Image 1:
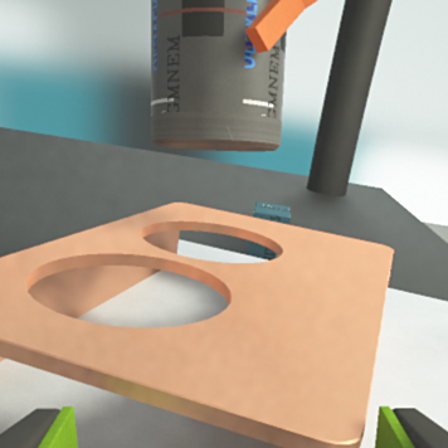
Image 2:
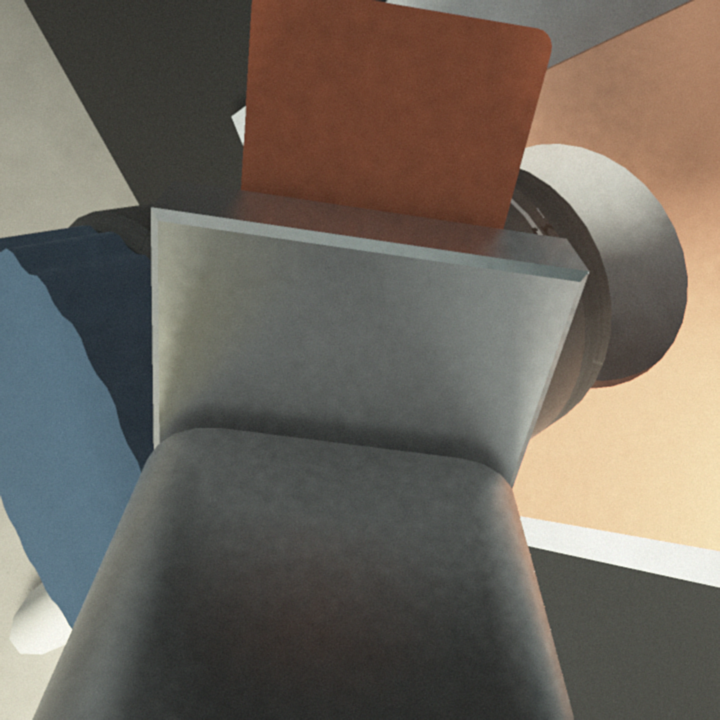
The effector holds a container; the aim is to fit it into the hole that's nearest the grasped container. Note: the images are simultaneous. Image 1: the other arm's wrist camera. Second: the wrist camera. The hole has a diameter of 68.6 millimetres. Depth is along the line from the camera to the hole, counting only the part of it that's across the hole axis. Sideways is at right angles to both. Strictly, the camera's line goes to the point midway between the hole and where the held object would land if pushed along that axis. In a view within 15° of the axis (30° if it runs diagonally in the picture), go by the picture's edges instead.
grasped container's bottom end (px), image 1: [216, 147]
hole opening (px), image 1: [212, 239]
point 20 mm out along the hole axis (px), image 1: [218, 198]
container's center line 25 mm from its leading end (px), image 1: [217, 91]
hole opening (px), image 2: [557, 274]
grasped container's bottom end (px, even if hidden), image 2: [482, 301]
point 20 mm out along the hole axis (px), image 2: [514, 301]
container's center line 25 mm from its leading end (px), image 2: [409, 329]
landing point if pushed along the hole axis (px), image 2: [581, 241]
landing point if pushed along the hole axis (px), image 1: [205, 232]

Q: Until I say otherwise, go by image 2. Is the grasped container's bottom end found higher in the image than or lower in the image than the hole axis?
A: higher

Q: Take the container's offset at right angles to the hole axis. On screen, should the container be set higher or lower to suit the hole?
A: lower

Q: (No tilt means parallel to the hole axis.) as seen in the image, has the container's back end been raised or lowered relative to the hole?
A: it's been raised.

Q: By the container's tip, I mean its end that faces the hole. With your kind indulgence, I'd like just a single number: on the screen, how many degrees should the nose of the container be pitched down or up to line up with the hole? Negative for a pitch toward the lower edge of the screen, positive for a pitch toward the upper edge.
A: +6°

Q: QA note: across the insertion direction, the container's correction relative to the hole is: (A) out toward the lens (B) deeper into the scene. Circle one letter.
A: B

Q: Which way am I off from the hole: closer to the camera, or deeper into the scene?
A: Closer to the camera.

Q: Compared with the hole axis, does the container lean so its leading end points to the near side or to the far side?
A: far side
